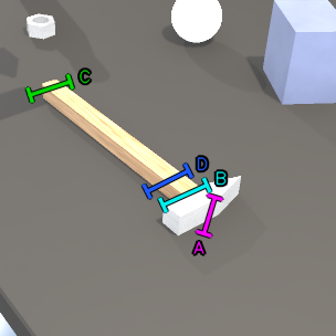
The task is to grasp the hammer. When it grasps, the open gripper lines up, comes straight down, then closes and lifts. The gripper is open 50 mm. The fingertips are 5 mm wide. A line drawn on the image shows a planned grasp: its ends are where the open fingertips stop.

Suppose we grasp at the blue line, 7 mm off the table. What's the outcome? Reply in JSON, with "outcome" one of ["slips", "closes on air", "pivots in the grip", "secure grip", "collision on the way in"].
{"outcome": "secure grip"}
